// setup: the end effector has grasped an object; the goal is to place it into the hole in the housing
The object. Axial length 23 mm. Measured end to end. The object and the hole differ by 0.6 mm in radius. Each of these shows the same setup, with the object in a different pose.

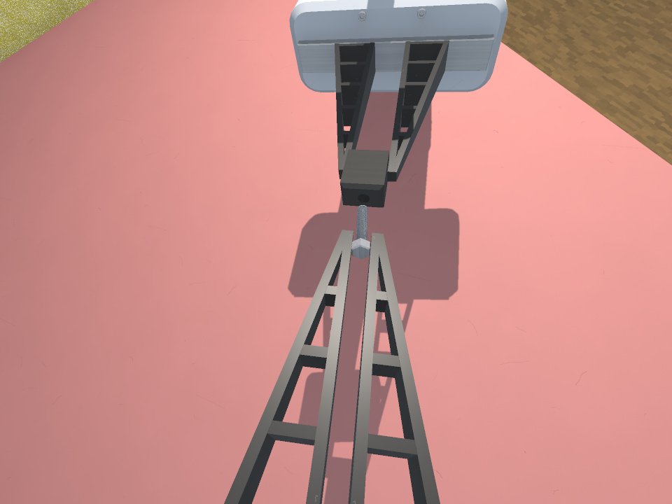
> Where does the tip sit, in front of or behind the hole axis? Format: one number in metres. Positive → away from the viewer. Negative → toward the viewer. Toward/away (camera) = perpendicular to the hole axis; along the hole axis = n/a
-0.0070
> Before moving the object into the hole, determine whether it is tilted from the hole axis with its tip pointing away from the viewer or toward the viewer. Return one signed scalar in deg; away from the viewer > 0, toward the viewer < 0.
10
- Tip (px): (362, 208)
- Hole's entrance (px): (363, 198)
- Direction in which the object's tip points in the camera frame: [0.08, -0.72, 0.69]

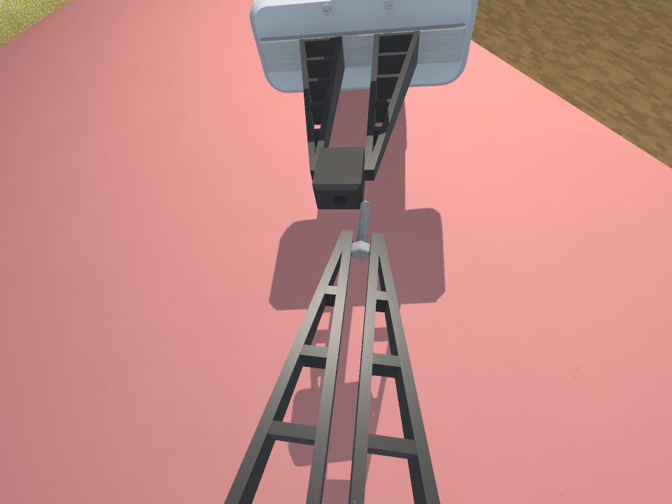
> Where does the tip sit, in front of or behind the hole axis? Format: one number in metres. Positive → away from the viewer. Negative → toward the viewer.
0.0006
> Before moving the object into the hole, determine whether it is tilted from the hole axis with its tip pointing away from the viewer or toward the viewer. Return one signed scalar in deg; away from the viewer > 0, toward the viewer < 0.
0
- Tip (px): (365, 204)
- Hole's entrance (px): (339, 200)
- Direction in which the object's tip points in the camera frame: [0.12, -0.81, 0.57]

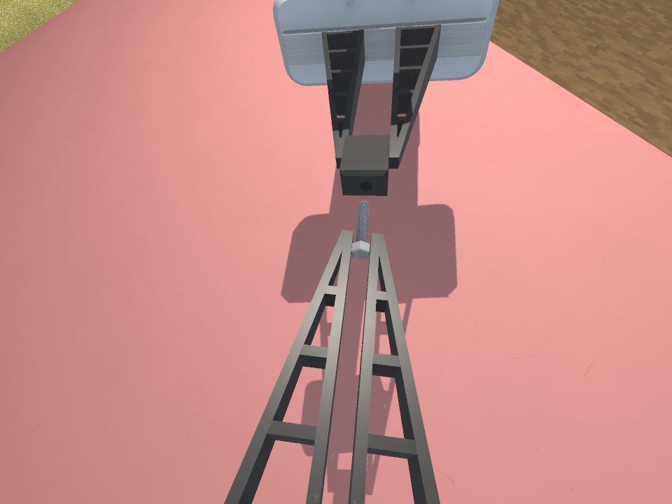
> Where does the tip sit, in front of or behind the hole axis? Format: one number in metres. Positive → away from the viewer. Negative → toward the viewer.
0.0018
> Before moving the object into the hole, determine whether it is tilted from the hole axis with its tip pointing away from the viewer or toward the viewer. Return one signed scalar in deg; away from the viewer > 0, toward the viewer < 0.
0
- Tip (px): (364, 204)
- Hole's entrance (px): (365, 186)
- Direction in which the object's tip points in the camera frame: [0.10, -0.82, 0.57]

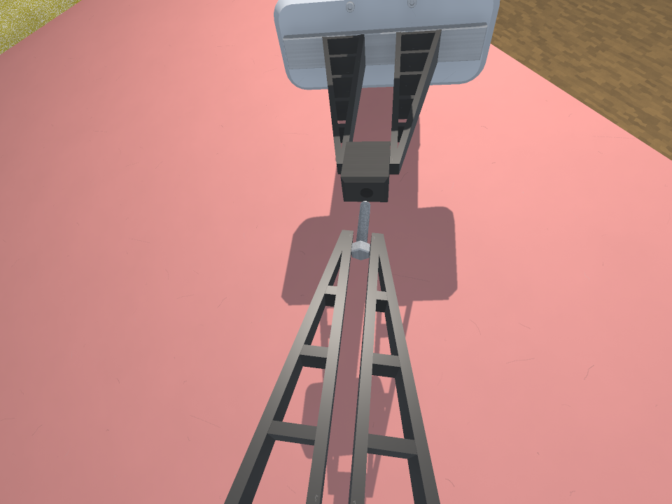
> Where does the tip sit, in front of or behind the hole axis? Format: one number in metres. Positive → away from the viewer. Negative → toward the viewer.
0.0000
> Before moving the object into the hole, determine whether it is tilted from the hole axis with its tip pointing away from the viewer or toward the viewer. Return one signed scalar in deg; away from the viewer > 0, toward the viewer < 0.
0
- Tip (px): (365, 204)
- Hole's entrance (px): (366, 193)
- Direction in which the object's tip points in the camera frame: [0.12, -0.81, 0.57]

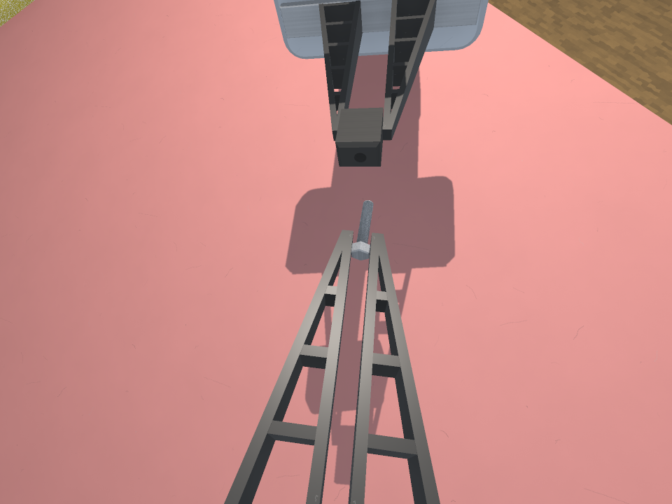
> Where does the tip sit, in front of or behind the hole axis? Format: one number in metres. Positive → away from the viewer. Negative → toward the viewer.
-0.0001
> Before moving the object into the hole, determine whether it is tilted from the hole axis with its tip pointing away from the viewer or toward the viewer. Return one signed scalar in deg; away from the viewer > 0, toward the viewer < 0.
1
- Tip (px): (368, 203)
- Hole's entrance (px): (360, 157)
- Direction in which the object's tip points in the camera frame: [0.17, -0.83, 0.52]

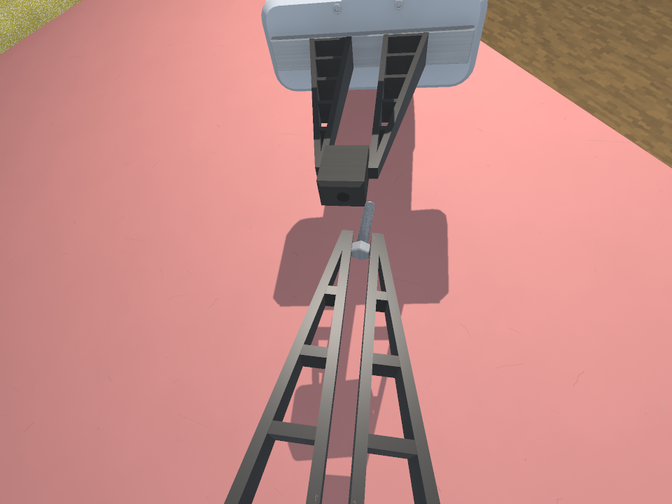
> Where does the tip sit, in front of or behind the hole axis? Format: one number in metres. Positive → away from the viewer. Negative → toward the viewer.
-0.0008
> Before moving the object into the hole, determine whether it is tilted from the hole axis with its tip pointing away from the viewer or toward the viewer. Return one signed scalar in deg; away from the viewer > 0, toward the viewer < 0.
0
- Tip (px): (369, 205)
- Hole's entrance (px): (343, 197)
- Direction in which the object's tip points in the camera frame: [0.20, -0.80, 0.56]

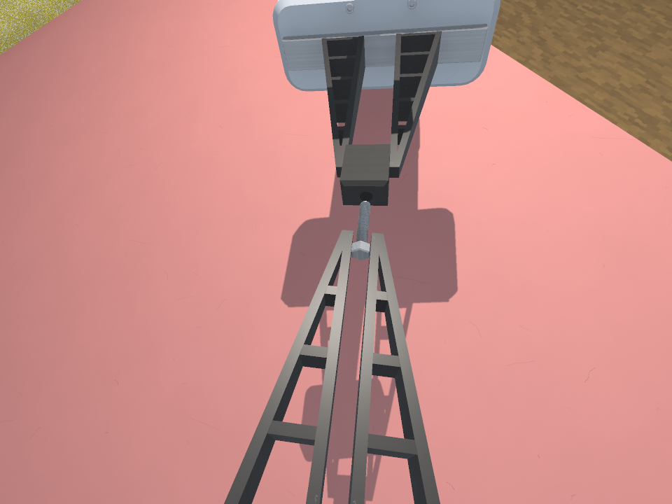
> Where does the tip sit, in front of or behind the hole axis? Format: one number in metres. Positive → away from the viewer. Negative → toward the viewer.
0.0001
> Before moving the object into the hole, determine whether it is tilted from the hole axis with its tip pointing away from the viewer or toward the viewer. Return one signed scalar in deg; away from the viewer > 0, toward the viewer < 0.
0
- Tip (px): (365, 204)
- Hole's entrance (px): (366, 196)
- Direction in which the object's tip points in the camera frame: [0.12, -0.81, 0.57]

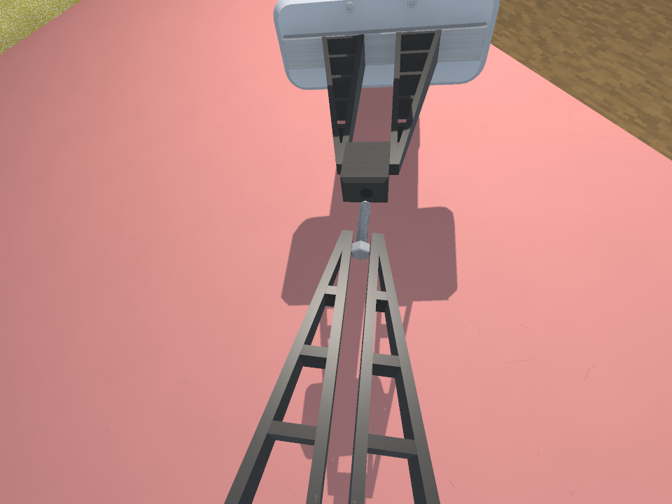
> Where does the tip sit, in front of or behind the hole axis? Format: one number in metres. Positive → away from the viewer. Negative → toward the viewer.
0.0002
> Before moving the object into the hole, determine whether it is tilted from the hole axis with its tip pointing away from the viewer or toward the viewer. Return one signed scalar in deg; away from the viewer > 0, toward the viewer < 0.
0
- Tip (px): (365, 204)
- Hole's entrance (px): (366, 193)
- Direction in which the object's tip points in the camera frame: [0.12, -0.81, 0.57]
